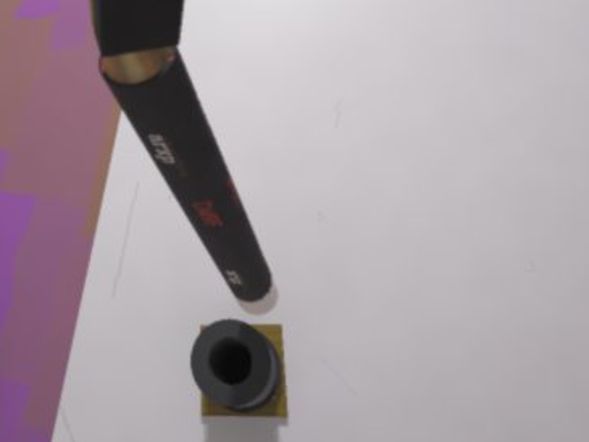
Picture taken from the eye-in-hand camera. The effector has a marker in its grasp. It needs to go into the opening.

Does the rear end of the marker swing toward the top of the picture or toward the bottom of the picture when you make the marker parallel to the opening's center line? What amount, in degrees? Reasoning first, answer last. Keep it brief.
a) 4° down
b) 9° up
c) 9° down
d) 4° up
Leading end at [257, 295]
50 mm back along its center line: [227, 234]
If it were straight, that would be at [245, 263]
The difference has a component of 30.1 px toward the top of the picture
At about 3.93 px/mm, that's 30.1 / 3.93 = 7.7 mm
Its rear end leans asin(7.7 / 50) = 9° that way, so its leading end points toward the bottom of the picture
=> c
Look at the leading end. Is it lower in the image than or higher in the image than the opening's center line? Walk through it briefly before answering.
Leading end at [257, 295], opening at [230, 361]
Gap along the axis ≈ 9.3 mm
Pushed straight in, it lands at [259, 299]
Its miss has a component of 61.4 px toward the top of the picture
Scale that way ≈ 3.21 px/mm
Offset = 61.4 / 3.21 = 19.1 mm
=> Higher
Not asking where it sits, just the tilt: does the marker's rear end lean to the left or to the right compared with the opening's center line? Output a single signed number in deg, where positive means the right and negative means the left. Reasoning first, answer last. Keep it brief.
Leading end at [257, 295]
50 mm back along its center line: [227, 234]
If it were straight, that would be at [245, 263]
The difference has a component of 16.5 px to the left
At about 3.93 px/mm, that's 16.5 / 3.93 = 4.2 mm
Its rear end leans asin(4.2 / 50) = 5° that way, so its leading end points to the right
=> -5
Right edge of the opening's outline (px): [252, 361]
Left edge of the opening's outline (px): [209, 361]
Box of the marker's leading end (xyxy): [240, 277, 275, 312]
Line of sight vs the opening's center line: 7°
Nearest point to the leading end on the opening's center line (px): [227, 359]
